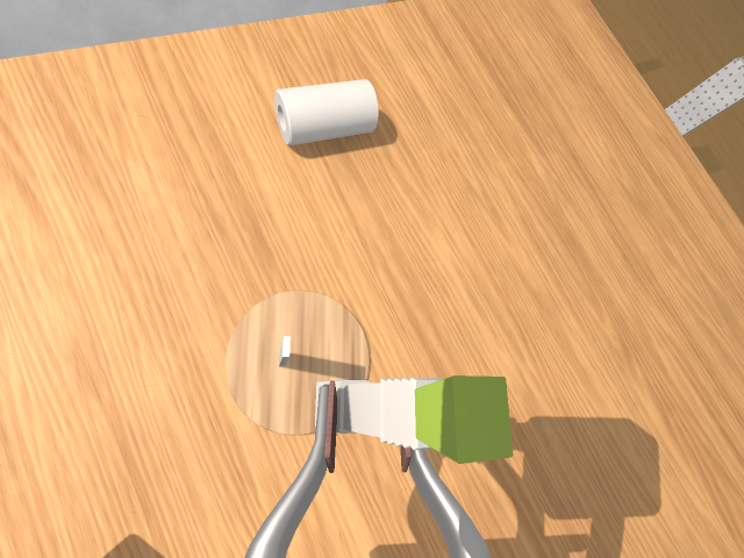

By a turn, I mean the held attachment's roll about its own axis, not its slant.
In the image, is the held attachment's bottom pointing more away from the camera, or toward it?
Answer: Away
